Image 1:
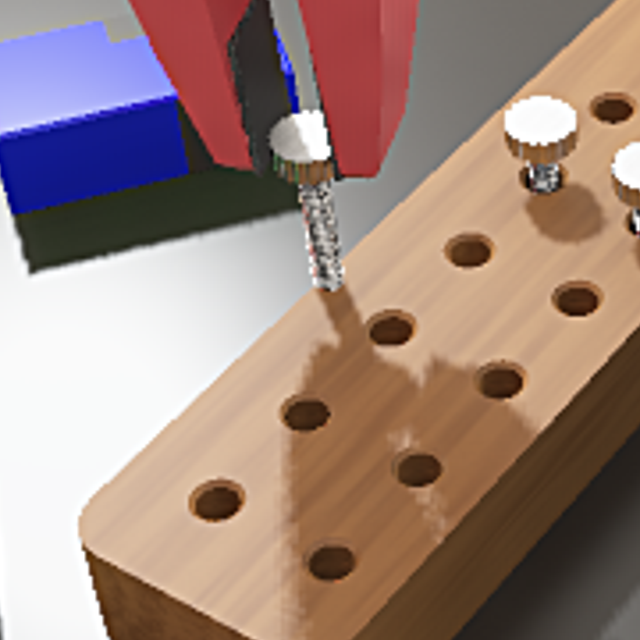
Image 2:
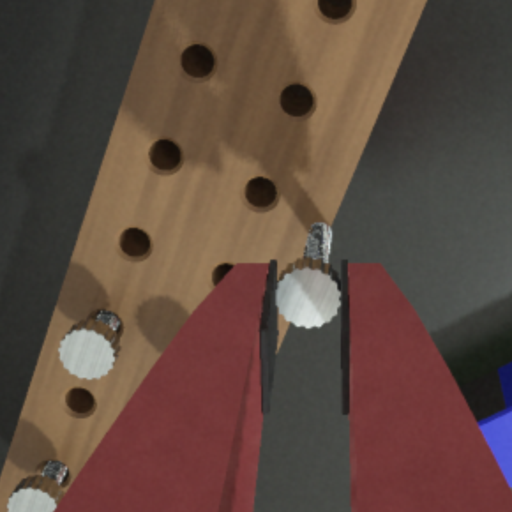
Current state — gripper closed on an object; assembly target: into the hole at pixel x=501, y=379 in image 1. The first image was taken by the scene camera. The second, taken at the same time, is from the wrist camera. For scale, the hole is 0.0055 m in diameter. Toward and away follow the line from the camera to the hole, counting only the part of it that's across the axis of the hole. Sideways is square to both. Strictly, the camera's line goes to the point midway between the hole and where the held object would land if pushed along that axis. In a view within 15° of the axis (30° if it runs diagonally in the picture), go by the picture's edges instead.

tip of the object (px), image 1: (328, 281)
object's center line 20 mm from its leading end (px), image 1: (311, 165)
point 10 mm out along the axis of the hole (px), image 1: (496, 322)
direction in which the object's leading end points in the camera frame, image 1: [0.00, 0.69, 0.72]
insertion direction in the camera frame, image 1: [0.00, 0.69, 0.72]
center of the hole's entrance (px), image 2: (163, 156)
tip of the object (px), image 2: (320, 232)
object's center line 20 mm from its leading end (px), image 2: (310, 284)
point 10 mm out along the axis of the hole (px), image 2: (148, 175)
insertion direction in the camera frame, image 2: [0.06, -0.30, 0.95]
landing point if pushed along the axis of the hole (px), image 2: (320, 231)
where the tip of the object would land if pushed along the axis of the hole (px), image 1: (329, 282)
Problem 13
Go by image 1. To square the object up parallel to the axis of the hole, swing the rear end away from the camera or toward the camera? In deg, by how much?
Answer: 0°
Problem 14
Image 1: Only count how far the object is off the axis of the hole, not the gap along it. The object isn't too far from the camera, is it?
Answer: Yes, it is.
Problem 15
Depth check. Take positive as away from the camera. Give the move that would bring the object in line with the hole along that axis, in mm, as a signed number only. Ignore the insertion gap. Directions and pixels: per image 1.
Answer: -21
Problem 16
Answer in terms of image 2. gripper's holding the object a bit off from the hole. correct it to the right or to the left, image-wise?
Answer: to the left
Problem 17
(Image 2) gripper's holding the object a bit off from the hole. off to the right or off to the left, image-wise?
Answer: to the right
